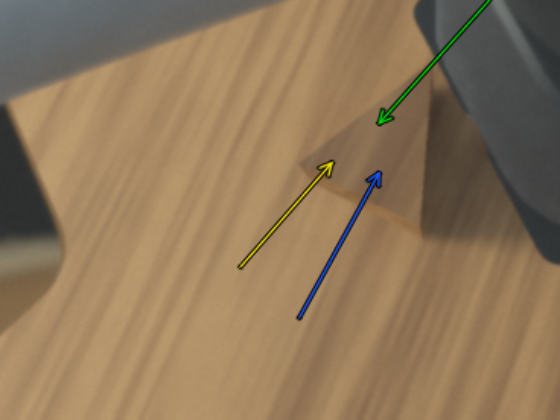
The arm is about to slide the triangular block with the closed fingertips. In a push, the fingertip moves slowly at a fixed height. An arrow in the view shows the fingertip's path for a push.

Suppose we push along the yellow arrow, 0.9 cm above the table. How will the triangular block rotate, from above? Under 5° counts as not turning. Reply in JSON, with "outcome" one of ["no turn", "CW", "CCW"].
{"outcome": "CW"}
